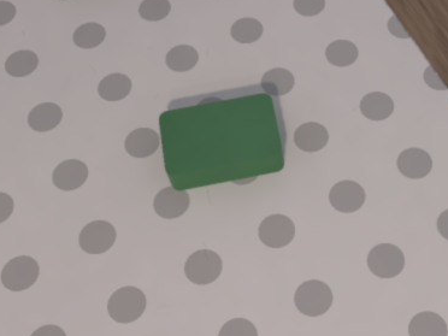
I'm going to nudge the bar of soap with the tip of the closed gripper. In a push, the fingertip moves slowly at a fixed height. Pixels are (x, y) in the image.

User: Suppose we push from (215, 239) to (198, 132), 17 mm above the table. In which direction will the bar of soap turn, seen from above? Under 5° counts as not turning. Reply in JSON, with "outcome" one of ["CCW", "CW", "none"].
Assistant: {"outcome": "CW"}
